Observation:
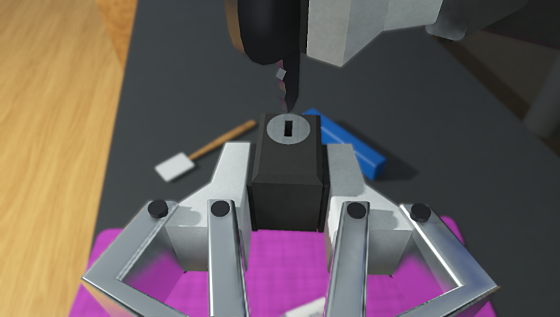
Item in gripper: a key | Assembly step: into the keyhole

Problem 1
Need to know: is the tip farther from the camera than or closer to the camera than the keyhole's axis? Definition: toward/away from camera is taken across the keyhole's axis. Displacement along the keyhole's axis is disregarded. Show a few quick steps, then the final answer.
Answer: Tip at (287, 109), keyhole at (288, 128)
Gap along the axis ≈ 10.9 mm
Pushed straight in, it lands at (287, 140)
Its miss has a component of 11.7 px closer to the camera
Scale that way ≈ 2.59 px/mm
Offset = 11.7 / 2.59 = 4.5 mm
So: closer
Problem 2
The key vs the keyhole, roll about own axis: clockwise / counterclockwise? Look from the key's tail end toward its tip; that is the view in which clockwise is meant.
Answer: clockwise
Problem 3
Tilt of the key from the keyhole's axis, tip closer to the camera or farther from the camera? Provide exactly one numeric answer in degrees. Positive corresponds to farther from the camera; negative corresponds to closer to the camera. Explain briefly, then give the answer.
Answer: If it were straight, the key would be seen about 49° from end-on
It's seen about 43° from end-on
Its tail end leans 49 - 43 = 6° closer to the camera, so its tip points farther from the camera
So: 6
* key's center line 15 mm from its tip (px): (287, 61)
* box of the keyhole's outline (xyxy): [283, 120, 292, 136]
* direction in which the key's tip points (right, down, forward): [0.02, 0.58, 0.82]
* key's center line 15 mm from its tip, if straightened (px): (287, 57)
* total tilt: 6°
